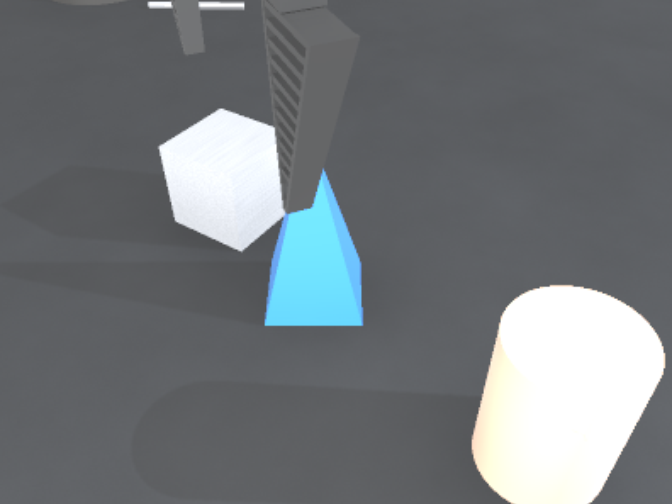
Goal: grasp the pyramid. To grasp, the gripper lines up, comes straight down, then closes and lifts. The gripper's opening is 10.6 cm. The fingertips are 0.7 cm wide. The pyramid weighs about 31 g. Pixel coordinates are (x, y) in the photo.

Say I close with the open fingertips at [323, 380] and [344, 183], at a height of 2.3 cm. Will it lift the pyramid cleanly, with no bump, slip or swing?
Yes.
